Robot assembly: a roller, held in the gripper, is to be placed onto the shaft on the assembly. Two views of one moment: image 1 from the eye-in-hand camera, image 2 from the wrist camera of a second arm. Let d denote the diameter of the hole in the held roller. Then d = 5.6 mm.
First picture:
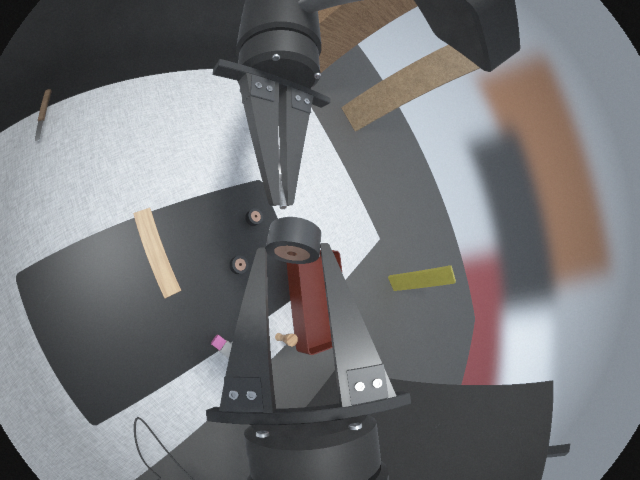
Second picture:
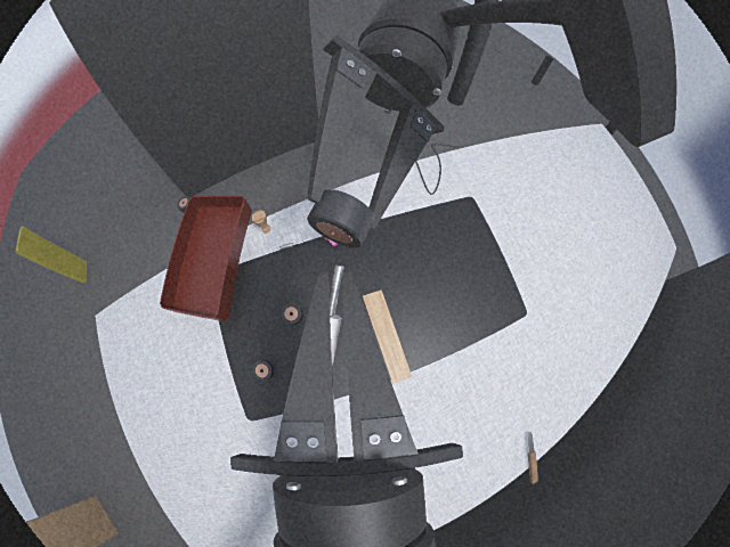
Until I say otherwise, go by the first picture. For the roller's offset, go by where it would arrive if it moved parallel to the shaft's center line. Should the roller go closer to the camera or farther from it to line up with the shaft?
Closer
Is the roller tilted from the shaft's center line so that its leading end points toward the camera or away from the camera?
Toward
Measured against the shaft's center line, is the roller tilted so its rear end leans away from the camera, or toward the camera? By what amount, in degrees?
Away, 3.3 deg
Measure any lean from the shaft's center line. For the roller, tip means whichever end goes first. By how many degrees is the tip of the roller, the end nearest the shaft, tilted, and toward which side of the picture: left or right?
19.9° to the right
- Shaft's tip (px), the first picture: (283, 207)
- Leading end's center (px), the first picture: (295, 230)
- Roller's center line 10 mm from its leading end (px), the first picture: (293, 245)
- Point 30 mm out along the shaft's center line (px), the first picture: (293, 251)
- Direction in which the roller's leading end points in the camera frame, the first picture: [0.09, -0.89, 0.46]
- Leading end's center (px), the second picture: (333, 233)
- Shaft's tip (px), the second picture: (339, 265)
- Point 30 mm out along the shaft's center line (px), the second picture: (352, 203)
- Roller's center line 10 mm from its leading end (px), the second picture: (342, 215)
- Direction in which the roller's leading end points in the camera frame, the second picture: [-0.41, 0.89, -0.21]
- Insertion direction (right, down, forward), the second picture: [-0.20, 0.98, 0.06]
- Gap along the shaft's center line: 14.4 mm
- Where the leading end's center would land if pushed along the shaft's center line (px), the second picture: (327, 262)
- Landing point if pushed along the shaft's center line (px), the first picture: (291, 210)
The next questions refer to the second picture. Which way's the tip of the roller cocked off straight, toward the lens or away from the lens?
Toward
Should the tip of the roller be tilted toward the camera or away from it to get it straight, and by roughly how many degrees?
Away from the camera, 14.2°
